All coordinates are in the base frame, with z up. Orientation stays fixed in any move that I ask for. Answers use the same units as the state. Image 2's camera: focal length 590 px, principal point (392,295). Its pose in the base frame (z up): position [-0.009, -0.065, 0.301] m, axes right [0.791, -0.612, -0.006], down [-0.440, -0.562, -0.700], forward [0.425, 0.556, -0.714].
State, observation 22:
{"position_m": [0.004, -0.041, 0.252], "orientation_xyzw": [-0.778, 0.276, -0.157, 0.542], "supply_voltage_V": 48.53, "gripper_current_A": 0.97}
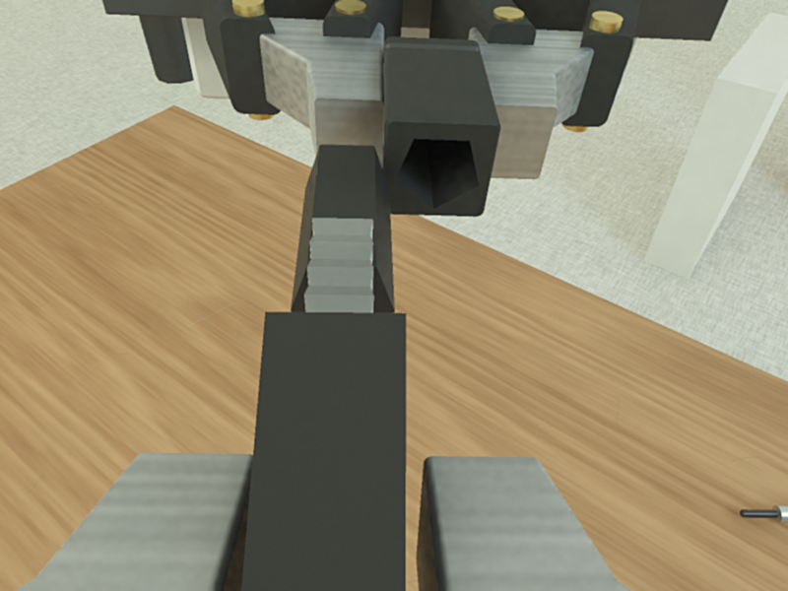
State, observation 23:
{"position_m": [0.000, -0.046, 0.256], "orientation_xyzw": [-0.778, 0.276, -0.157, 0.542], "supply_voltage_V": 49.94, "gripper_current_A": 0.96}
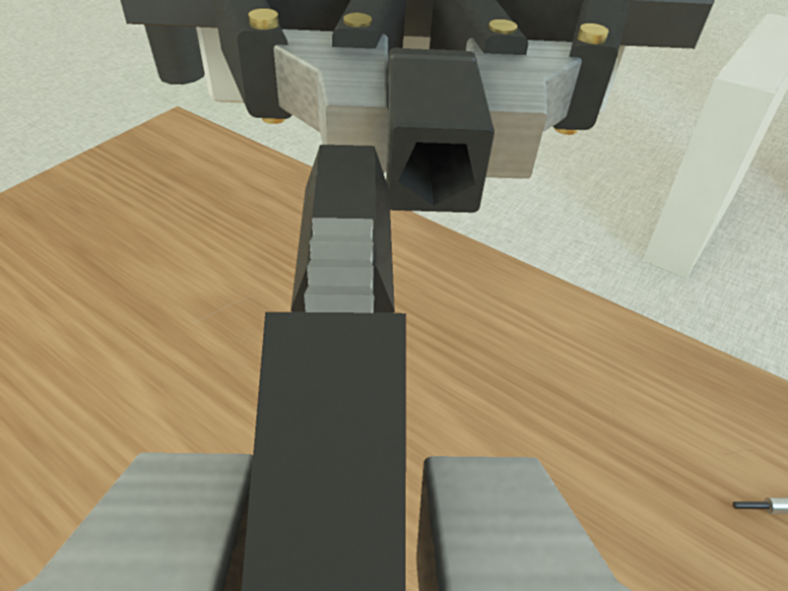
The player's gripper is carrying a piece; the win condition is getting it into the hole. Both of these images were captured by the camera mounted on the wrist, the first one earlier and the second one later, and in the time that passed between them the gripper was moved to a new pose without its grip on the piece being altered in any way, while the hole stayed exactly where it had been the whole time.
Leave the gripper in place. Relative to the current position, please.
[0.000, 0.000, 0.000]

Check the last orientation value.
[-0.778, 0.276, -0.157, 0.542]
